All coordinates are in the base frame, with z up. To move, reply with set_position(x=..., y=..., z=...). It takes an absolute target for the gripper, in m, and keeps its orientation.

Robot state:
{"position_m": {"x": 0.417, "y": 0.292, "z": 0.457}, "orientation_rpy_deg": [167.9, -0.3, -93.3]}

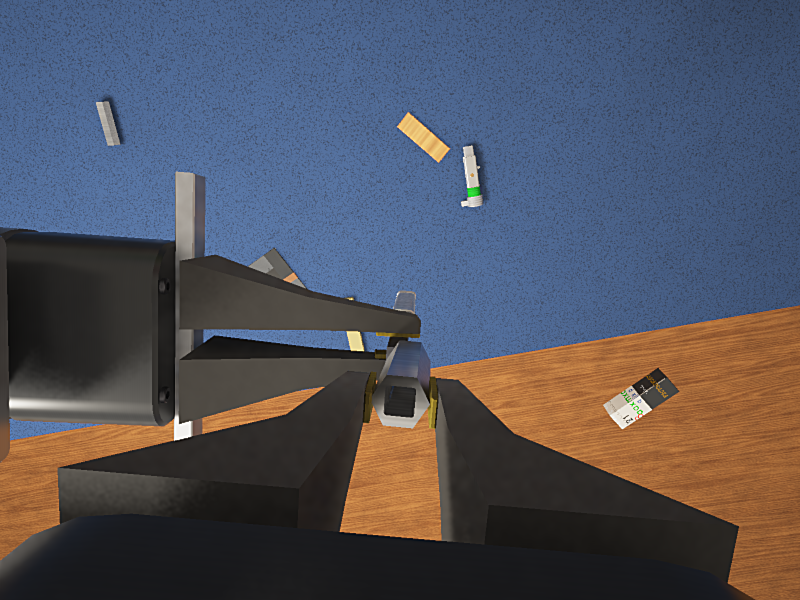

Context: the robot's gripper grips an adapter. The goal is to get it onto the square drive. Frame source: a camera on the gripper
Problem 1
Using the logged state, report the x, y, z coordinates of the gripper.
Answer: {"x": 0.417, "y": 0.292, "z": 0.457}
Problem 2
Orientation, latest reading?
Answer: [167.9, -0.3, -93.3]
